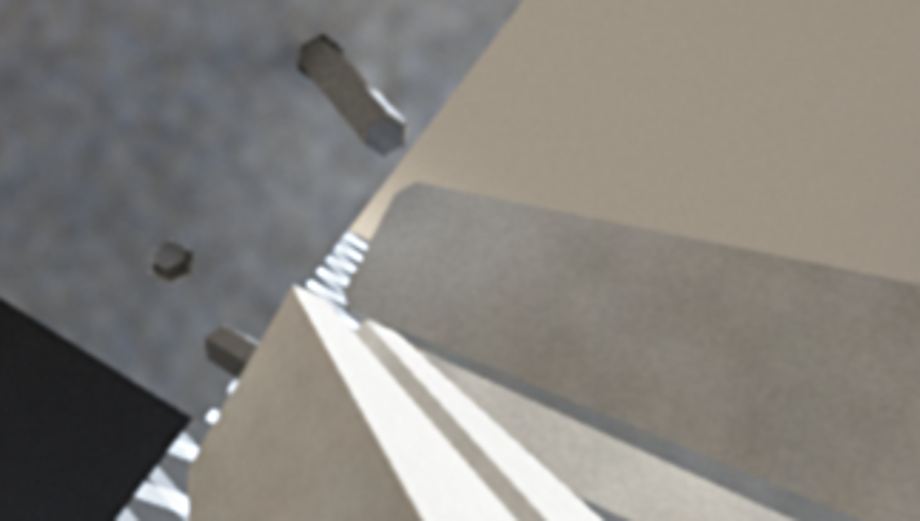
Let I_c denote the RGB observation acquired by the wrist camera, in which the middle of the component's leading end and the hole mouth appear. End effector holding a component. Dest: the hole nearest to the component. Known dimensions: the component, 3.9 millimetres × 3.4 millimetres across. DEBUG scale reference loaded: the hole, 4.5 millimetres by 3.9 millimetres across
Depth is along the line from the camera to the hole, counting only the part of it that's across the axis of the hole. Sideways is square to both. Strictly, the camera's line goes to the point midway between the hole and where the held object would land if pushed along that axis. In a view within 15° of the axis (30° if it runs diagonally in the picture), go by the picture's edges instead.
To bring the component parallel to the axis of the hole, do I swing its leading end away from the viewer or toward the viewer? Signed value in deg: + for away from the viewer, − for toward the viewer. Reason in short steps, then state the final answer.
Leading end at [223, 345]
10 mm back along its center line: [252, 363]
If it were straight, that would be at [239, 385]
The difference has a component of 15.3 px toward the viewer
At about 10.84 px/mm, that's 15.3 / 10.84 = 1.4 mm
Its back end leans asin(1.4 / 10) = 8° that way, so its leading end points away from the viewer
Answer: -8
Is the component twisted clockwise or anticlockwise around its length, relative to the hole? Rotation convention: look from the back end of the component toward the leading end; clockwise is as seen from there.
anticlockwise
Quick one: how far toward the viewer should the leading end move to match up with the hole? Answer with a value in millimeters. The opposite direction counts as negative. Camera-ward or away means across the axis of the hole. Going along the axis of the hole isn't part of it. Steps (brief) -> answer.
Leading end at [223, 345], hole at [171, 262]
Gap along the axis ≈ 32.3 mm
Pushed straight in, it lands at [183, 241]
Its miss has a component of 15.4 px toward the viewer
Scale that way ≈ 8.99 px/mm
Offset = 15.4 / 8.99 = 1.7 mm
Answer: -1.7
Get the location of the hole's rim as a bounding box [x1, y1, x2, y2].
[152, 243, 191, 281]
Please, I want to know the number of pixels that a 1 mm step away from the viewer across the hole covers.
9.0
